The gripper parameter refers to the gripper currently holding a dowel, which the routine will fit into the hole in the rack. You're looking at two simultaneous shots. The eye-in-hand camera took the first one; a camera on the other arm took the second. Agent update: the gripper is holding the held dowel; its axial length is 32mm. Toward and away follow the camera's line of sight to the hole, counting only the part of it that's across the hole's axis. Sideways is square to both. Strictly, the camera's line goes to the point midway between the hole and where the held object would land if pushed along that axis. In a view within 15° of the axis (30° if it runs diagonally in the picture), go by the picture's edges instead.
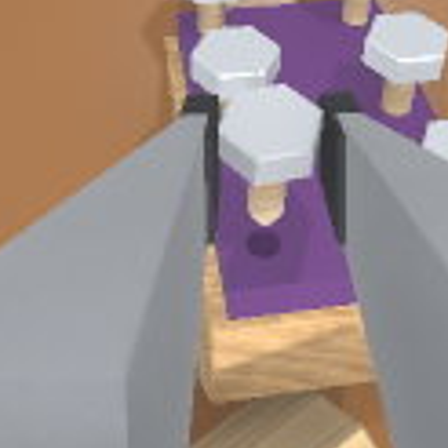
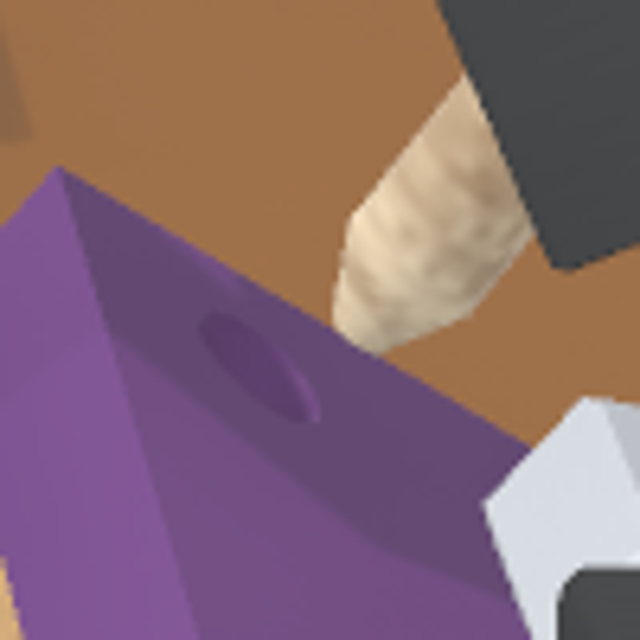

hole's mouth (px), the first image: (263, 243)
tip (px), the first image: (265, 219)
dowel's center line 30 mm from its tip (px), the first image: (270, 126)
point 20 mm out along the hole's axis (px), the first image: (267, 180)
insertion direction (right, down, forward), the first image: [-0.02, 0.77, 0.64]
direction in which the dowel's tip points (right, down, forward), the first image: [-0.01, 0.72, 0.69]
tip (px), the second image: (356, 333)
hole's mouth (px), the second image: (259, 367)
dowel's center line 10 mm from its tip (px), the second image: (471, 189)
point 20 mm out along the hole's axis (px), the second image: (509, 92)
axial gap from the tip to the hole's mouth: 4.7 mm
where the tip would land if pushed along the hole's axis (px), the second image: (299, 396)
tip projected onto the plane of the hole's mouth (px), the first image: (264, 233)
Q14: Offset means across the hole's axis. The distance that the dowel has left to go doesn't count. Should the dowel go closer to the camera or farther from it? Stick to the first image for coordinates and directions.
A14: Closer
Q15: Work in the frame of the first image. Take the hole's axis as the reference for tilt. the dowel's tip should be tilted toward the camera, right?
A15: yes
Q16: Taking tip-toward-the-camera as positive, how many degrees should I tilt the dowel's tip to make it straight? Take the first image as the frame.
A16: 4 degrees
